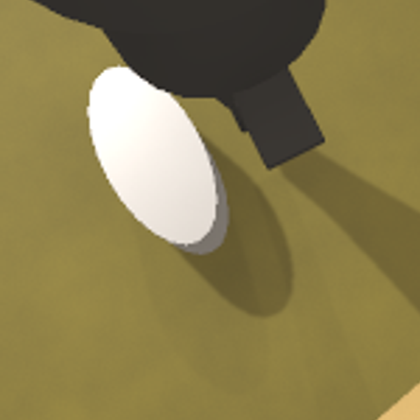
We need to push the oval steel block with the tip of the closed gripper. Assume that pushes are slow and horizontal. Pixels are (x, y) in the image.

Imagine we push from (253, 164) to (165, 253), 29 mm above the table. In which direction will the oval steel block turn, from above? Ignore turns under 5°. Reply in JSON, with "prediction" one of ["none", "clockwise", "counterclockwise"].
{"prediction": "clockwise"}
